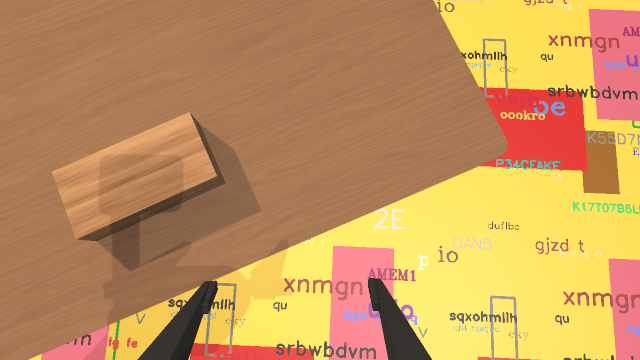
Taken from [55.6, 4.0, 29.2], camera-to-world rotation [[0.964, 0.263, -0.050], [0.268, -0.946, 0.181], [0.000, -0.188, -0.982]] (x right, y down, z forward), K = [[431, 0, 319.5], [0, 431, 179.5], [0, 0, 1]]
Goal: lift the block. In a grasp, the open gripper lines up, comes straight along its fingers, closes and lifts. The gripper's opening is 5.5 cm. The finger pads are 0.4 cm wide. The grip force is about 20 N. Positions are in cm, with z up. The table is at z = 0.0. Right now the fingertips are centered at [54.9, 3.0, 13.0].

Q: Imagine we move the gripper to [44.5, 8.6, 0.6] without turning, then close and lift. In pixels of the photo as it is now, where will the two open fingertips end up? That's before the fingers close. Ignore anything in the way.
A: [139, 152] and [220, 151]

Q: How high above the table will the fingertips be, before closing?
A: 0.6 cm

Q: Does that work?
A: No
